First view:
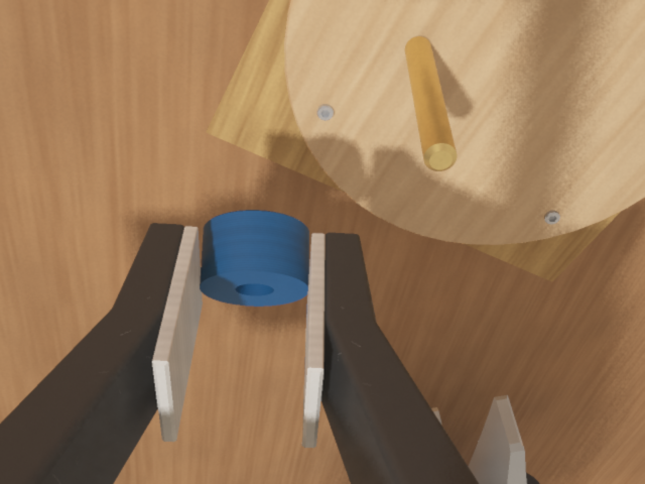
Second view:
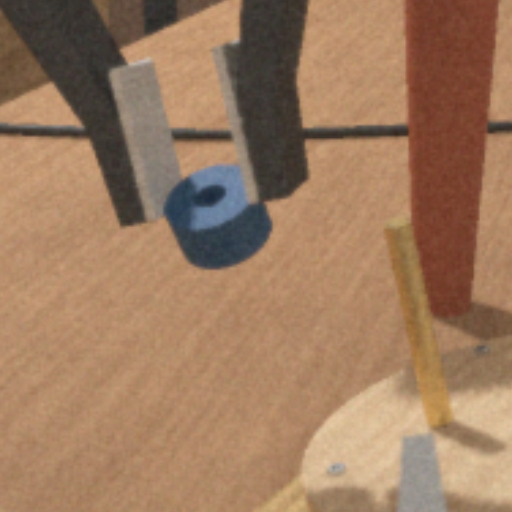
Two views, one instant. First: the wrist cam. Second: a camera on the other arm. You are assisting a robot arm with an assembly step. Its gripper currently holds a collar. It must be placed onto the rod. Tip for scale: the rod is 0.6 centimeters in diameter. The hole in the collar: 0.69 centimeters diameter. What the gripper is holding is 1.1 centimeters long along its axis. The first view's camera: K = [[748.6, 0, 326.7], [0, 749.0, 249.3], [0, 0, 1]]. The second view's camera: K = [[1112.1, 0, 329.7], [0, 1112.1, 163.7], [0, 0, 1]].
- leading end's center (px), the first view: (256, 231)
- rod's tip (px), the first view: (440, 160)
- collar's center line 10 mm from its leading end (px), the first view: (254, 282)
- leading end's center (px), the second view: (227, 236)
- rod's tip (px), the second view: (396, 219)
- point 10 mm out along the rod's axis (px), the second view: (386, 174)
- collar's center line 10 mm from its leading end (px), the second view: (211, 200)
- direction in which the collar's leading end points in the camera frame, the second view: [0.25, 0.76, 0.60]
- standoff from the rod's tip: 6 mm
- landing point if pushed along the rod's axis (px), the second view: (233, 262)
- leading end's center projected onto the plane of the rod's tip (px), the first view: (258, 212)
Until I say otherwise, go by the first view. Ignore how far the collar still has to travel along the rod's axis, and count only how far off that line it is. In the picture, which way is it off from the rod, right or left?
left
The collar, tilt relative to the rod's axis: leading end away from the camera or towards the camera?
towards
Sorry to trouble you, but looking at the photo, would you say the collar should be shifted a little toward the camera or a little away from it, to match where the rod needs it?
toward
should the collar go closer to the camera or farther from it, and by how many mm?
closer to the camera, 10 mm
